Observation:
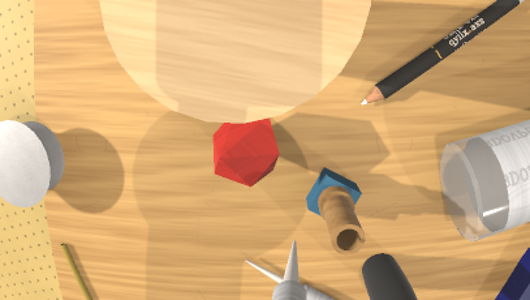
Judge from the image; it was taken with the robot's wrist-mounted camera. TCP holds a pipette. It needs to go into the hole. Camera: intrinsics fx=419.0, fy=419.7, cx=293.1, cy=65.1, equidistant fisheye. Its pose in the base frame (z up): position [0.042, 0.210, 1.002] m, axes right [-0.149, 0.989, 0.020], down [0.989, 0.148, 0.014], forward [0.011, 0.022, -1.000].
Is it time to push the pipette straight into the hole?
No. Tilt the pipette's tail end 3.2° to the right, pivoting on its leading end. Shift the pipette 22.5 mm to the right and 9.1 mm further from the camera. Then push it straight in.
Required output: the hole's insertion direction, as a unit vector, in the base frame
[0.00, 0.00, -1.00]
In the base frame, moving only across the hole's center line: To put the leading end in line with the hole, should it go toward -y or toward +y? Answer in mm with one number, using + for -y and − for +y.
-24.3
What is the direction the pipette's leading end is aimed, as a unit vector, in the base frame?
[0.00, 0.06, -1.00]
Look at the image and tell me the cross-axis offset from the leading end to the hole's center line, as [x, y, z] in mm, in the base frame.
[0.8, 24.3, 0.0]
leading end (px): [294, 241]
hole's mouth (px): [348, 239]
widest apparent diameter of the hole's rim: 24 px
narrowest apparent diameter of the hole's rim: 21 px
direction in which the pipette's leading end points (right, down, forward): [0.04, -0.01, 1.00]
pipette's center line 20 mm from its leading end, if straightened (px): [295, 264]
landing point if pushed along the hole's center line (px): [294, 232]
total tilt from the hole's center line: 3.3°
